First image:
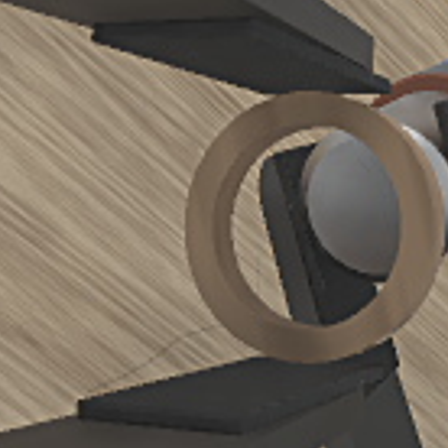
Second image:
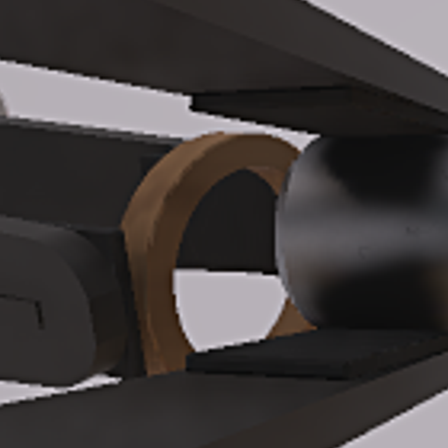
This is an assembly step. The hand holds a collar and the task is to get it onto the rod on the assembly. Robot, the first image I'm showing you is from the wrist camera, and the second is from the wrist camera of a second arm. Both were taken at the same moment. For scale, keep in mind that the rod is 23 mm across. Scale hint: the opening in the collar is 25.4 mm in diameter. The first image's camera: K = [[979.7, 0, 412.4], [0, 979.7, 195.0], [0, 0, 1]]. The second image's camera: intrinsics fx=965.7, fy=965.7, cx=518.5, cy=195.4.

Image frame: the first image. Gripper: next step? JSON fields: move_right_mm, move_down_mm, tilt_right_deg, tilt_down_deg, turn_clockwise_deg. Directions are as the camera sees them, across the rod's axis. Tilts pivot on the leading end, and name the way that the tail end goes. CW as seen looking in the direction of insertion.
{"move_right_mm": 4.4, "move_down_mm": -1.1, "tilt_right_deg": 1, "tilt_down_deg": 16, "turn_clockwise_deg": 0}
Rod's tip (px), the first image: [372, 206]
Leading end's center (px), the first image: [320, 226]
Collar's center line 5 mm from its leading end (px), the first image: [304, 226]
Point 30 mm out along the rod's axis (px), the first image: [276, 279]
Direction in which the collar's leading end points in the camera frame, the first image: [0.31, 0.04, 0.95]
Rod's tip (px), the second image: [310, 232]
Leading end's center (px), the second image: [255, 269]
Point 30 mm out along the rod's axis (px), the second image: [91, 231]
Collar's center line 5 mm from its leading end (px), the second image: [225, 265]
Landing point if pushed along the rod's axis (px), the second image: [311, 269]
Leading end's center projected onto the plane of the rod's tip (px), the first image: [341, 211]
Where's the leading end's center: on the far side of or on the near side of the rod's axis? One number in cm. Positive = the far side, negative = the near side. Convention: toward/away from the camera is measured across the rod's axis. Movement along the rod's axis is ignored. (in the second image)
+0.06
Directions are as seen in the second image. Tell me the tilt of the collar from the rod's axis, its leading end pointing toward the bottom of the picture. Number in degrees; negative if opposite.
+4.4
